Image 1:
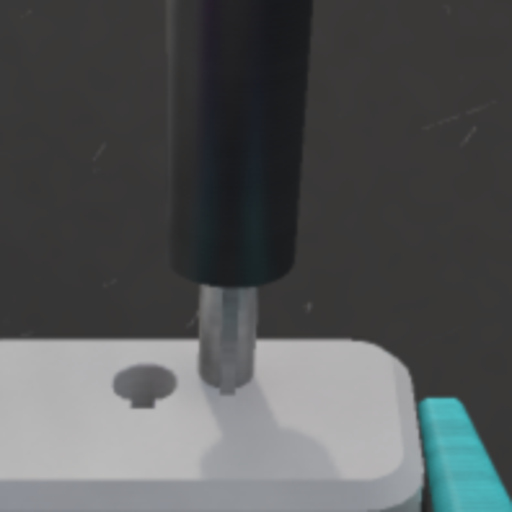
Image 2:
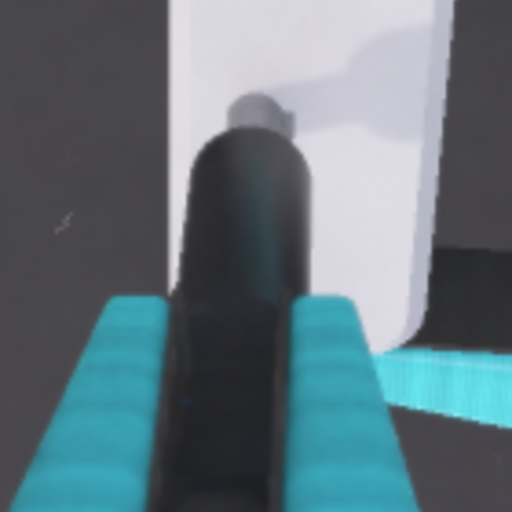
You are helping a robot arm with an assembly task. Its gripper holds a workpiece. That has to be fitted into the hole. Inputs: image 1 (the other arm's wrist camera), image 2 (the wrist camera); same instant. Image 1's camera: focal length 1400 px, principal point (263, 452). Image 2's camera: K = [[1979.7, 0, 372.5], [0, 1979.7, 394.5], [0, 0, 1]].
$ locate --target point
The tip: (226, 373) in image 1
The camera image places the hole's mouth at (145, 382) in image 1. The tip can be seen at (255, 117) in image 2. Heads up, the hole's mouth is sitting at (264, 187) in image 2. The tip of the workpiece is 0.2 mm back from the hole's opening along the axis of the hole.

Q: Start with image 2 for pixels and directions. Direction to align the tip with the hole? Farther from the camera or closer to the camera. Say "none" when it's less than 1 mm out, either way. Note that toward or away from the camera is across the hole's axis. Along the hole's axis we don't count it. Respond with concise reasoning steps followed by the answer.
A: Image 2: tip at (255, 117), hole at (264, 187)
Image 1: tip at (226, 373), hole at (145, 382)
Let g be the gap along the axis, d the offset away from image 2's camera, and s the offset to the right in image 2
s ≈ -1.0 mm
In image 2 it looks -5.0 mm out along the axis: 0.53 g + 0.85 d + 0.01 s = -5.0
In image 1 it looks 0.3 mm out along the axis: 0.81 g + 0.08 d - 0.58 s = 0.3
Solving: g = 0.2 mm, d = -6.0 mm
So: Farther
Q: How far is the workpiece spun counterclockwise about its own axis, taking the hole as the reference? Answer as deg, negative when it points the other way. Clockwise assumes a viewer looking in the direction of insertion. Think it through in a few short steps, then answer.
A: Across its tip, its midline runs from (221, 118) to (289, 117)
Matched to the hole, that would run from (221, 116) to (289, 119)
So it's rolled about 3° counterclockwise
So: 3
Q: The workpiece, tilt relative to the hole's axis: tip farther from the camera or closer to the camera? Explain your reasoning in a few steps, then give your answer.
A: If it were straight, the workpiece would be seen about 30° from end-on
It's seen about 27° from end-on
Its rear end leans 30 - 27 = 3° closer to the camera, so its tip points farther from the camera
So: Farther
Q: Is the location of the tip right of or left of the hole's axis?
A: Left
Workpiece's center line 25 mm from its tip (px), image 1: (237, 57)
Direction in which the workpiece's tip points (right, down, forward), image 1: [-0.05, 0.78, 0.63]
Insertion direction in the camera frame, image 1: [0.00, 0.78, 0.62]
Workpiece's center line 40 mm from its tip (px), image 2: (233, 441)
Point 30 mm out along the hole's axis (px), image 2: (248, 438)
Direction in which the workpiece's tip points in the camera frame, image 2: [-0.02, -0.57, 0.82]
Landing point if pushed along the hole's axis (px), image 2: (255, 116)
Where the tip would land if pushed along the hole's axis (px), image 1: (226, 376)
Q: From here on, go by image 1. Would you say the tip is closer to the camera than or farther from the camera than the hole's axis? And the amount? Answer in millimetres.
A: Farther, 0.4 mm
